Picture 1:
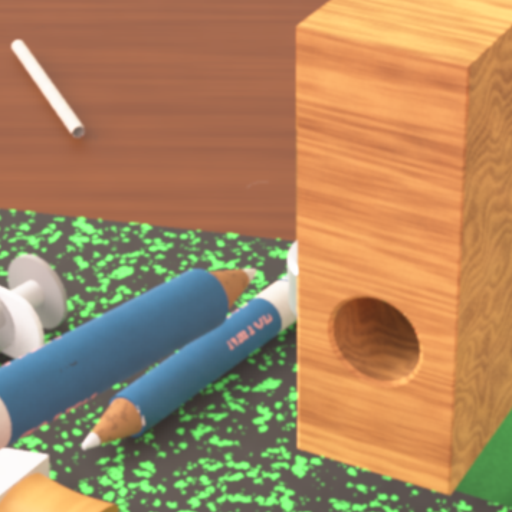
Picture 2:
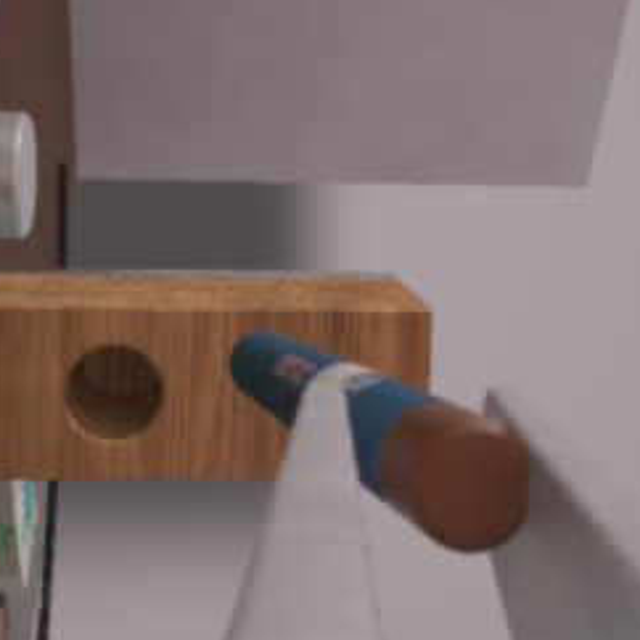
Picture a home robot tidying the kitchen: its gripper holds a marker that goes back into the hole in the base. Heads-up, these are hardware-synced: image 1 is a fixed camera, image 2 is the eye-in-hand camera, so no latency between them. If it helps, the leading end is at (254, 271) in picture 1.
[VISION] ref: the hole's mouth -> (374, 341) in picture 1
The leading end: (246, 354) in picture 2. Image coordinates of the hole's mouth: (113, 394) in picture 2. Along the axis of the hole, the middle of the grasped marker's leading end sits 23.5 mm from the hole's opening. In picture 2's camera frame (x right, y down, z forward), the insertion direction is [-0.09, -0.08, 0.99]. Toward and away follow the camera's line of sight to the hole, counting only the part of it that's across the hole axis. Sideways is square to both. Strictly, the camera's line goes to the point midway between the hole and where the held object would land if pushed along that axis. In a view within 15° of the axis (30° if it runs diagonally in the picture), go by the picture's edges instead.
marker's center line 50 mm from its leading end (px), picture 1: (67, 372)
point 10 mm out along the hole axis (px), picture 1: (351, 367)
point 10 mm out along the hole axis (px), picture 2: (109, 408)
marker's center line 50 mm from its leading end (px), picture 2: (309, 390)
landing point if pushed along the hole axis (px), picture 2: (241, 327)
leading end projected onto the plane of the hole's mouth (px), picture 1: (313, 215)
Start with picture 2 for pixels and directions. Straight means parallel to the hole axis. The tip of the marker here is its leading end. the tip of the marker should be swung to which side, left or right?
right
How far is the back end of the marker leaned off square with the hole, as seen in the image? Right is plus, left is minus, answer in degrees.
7°
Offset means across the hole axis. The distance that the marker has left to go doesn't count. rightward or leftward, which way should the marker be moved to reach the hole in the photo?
leftward
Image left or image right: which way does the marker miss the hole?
Image right
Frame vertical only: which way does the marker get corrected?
Toward the bottom
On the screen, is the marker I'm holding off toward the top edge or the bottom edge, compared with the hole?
top
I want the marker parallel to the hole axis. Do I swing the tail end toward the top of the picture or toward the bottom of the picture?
down
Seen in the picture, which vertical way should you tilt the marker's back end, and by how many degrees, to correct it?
Down, 7°
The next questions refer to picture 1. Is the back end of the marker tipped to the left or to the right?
left
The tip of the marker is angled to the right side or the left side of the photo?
It is angled to the right side.
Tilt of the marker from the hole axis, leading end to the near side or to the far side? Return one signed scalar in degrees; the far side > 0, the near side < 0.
1
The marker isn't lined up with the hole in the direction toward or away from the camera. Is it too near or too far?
Too near
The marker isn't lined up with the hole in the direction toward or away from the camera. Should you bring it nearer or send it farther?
Farther
